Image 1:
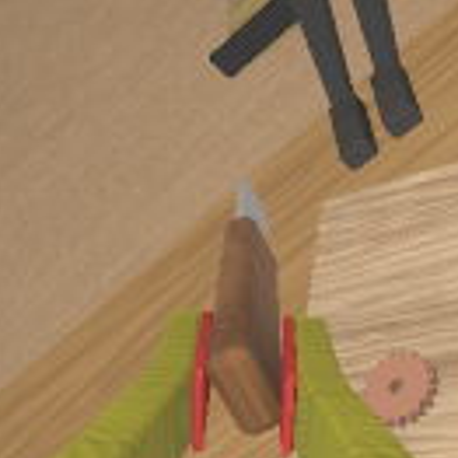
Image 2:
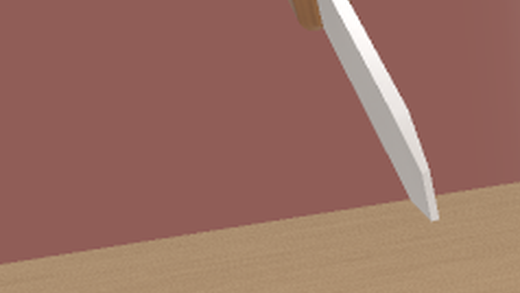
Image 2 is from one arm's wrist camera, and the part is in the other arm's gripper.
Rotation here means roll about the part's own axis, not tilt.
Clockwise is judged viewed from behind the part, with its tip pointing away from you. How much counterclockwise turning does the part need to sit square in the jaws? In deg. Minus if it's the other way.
-29
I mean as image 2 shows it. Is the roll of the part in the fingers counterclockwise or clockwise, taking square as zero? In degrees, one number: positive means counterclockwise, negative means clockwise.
-29
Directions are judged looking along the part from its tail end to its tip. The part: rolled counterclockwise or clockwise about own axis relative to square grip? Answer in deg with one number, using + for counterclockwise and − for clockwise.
+29
